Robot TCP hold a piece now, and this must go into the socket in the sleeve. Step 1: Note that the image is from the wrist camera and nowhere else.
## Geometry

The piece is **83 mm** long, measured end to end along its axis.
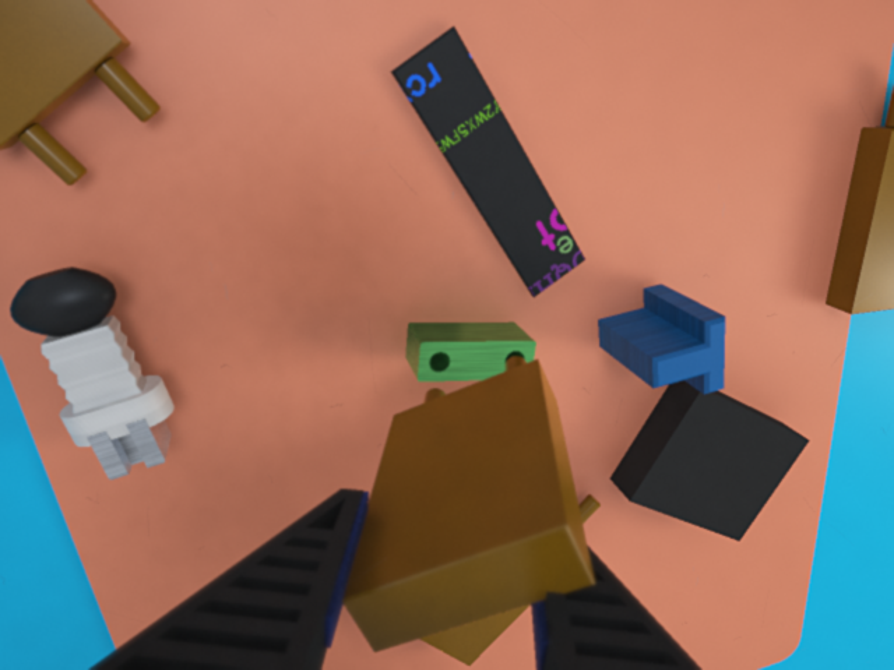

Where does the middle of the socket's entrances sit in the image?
x=477, y=361
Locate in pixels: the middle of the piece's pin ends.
x=475, y=381
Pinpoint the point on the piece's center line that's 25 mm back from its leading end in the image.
x=473, y=424
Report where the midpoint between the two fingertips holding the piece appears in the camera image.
x=447, y=512
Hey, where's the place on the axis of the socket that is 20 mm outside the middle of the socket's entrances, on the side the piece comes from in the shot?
x=499, y=388
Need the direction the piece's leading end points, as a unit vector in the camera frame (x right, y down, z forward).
[0.05, -0.36, 0.93]
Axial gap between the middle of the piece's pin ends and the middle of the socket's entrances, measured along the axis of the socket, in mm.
19.1 mm
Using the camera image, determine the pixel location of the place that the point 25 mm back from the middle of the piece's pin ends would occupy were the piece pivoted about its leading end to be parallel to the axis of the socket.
x=505, y=423
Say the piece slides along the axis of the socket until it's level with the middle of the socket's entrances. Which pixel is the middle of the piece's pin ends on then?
x=457, y=356
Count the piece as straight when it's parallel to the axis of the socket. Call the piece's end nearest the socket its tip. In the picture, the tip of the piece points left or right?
right
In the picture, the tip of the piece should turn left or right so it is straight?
left
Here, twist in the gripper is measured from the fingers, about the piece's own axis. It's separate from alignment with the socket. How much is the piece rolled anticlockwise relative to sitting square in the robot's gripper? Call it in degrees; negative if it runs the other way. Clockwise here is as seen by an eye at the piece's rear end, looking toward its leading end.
30
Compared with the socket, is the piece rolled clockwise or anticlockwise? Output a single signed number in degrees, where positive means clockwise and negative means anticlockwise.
-30
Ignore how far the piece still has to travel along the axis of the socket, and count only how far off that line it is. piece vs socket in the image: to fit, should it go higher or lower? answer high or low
low
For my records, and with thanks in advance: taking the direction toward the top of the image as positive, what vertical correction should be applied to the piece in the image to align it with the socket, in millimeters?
-2.5 mm
